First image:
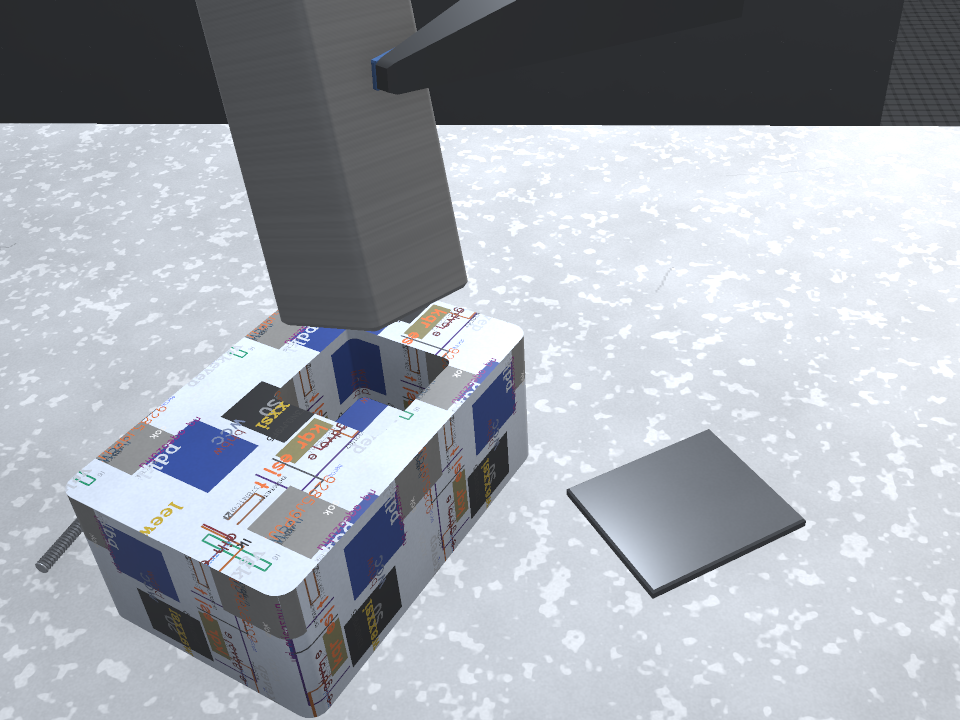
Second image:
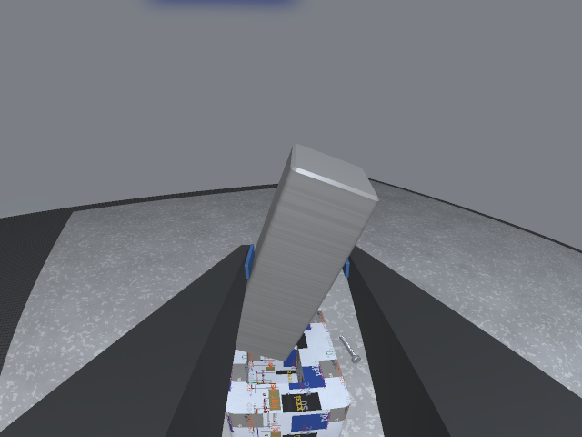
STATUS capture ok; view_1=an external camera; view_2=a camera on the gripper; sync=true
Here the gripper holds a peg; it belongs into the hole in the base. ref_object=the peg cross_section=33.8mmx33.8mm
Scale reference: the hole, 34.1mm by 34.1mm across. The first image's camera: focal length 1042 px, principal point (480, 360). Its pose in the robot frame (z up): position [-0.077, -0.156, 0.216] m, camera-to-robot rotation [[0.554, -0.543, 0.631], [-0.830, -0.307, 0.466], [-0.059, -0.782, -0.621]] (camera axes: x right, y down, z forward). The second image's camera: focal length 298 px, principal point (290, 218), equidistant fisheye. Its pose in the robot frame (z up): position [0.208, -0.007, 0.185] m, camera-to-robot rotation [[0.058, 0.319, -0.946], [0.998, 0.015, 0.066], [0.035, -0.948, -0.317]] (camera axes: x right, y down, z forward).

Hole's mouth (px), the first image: (362, 378)
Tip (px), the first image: (375, 305)
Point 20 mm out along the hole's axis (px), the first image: (352, 316)
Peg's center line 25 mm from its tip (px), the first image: (352, 204)
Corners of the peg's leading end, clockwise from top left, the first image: (285, 324), (375, 283), (465, 286), (376, 331)
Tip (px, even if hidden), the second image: (259, 332)
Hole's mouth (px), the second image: (273, 363)
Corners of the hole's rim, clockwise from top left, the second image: (247, 346), (297, 344), (304, 382), (246, 384)
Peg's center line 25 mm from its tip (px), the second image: (272, 304)
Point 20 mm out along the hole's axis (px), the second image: (274, 340)
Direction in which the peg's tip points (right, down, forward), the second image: [-0.34, 0.82, 0.46]
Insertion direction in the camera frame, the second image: [-0.04, 0.95, 0.32]
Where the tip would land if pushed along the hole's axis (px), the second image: (260, 363)
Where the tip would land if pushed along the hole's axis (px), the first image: (388, 389)
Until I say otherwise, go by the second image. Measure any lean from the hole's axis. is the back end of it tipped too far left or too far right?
right
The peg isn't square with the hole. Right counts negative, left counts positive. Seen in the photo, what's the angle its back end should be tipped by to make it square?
17°
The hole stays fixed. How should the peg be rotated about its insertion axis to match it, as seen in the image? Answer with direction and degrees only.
counterclockwise 6 degrees
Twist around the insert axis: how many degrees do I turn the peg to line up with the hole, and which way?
6°, counterclockwise
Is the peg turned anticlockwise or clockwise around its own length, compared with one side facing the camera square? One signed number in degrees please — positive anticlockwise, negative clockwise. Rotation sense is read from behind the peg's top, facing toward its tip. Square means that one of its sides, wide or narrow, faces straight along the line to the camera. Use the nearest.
13
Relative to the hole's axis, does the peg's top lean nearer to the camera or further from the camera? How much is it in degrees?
12° nearer
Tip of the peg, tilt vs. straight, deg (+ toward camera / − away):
-12°
